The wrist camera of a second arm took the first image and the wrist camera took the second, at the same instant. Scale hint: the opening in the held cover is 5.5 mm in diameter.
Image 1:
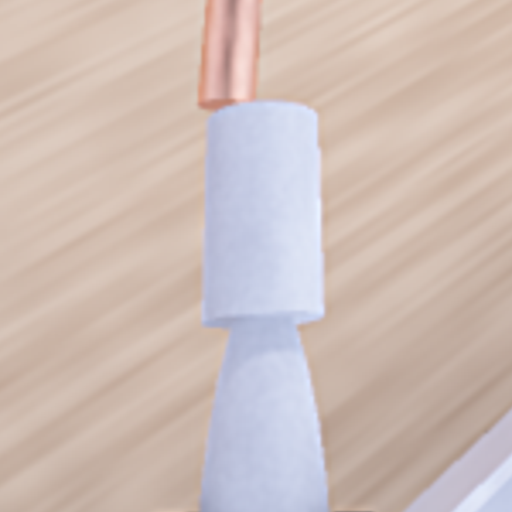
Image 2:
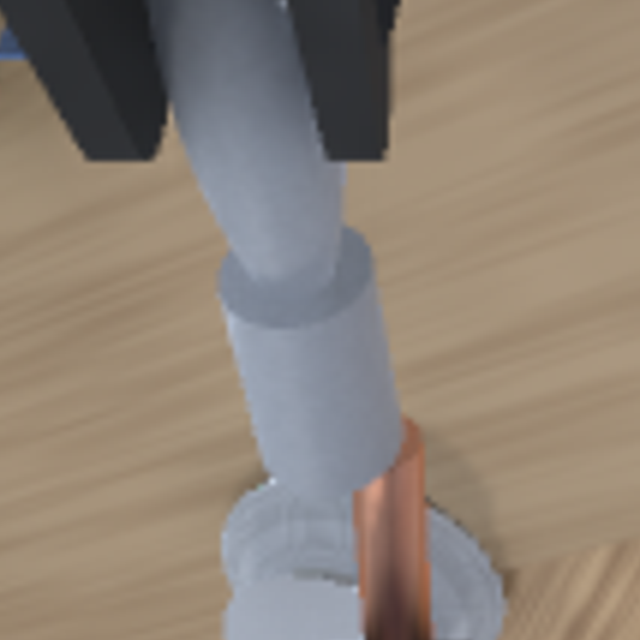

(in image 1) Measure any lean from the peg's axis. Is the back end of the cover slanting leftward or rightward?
It slants rightward.

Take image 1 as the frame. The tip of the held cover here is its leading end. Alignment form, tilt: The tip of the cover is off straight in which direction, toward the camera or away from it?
The tip is off straight by 4.8° away from the camera.

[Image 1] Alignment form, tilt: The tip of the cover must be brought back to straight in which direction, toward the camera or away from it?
The tip must be brought back 4.8° toward the camera.

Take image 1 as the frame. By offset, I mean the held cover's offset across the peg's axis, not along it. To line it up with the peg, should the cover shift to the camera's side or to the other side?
the other side

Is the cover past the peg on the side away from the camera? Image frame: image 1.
No

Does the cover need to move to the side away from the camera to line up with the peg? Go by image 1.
Yes

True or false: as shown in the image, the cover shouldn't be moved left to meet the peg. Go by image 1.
False

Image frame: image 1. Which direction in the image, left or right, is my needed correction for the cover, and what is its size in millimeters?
Left, 3.1 mm

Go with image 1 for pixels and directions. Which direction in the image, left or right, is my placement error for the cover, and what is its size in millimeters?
Right, 3.1 mm
